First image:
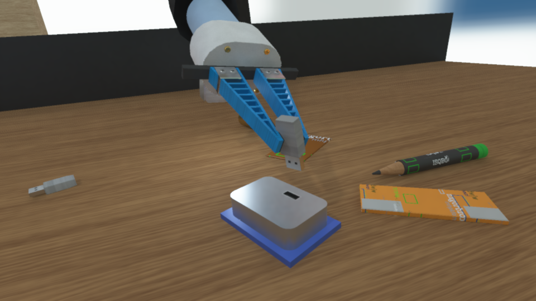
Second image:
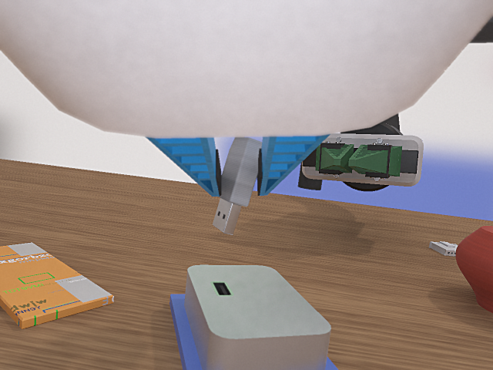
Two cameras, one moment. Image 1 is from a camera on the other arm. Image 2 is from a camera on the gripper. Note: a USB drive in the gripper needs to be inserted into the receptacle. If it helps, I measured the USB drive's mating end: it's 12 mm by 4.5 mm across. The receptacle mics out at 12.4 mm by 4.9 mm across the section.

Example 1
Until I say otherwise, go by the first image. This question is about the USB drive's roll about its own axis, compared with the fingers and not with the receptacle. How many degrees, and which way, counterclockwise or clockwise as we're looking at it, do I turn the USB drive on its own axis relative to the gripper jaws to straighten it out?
26 degrees clockwise
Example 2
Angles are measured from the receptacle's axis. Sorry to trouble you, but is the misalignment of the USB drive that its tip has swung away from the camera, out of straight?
Yes
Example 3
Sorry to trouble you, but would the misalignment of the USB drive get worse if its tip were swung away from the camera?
Yes
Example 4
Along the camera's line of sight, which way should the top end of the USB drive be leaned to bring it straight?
Away from the camera
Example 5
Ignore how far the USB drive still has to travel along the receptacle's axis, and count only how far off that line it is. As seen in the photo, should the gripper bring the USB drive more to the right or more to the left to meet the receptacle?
It should bring it more to the left.
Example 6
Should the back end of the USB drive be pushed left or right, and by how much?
Right, 7°
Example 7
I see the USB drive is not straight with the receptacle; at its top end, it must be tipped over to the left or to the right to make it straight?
It must be tipped to the right.
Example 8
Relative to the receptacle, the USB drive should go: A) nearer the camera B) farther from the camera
B
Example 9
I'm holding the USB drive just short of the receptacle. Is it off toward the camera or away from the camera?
It's off toward the camera.
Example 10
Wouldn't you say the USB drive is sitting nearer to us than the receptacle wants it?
Yes
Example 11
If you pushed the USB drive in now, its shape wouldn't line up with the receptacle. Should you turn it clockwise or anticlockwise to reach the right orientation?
Turn it clockwise.
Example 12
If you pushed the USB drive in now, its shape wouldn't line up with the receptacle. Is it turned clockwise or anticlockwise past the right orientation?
It's turned anticlockwise past it.
